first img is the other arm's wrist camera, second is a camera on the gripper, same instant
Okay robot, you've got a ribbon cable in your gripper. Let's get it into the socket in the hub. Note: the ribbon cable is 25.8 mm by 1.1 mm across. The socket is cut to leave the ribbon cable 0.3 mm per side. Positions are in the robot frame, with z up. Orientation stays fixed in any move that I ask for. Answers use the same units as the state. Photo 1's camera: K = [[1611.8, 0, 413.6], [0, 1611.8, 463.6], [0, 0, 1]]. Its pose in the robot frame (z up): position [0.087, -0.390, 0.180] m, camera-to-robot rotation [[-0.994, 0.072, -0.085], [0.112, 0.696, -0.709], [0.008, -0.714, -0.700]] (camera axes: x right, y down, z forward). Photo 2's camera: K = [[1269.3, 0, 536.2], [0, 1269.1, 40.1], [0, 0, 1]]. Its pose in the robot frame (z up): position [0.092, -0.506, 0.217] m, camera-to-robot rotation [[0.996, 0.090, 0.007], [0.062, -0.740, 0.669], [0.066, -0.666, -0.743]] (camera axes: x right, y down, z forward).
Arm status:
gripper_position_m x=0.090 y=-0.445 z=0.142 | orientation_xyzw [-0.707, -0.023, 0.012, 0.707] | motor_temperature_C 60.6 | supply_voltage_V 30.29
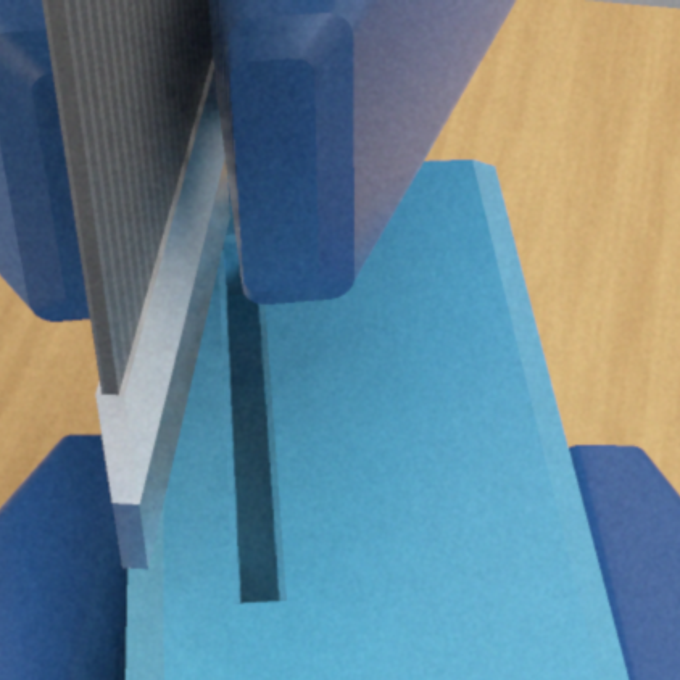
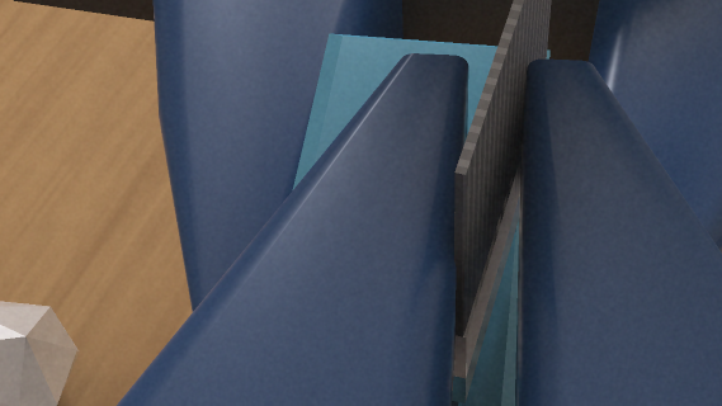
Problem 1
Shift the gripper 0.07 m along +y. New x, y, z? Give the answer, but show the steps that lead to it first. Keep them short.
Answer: Now at x=0.090 y=-0.445 z=0.142
Move by x=0.000 y=0.070 z=0.000
x: 0.090 + 0.000 = 0.090
y: -0.445 + 0.070 = -0.375
z: 0.142 + 0.000 = 0.142
So: x=0.090 y=-0.375 z=0.142

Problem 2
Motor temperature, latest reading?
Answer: 60.6 C

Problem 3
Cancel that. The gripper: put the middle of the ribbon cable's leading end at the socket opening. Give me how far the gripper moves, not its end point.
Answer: x=-0.003 y=0.000 z=-0.002
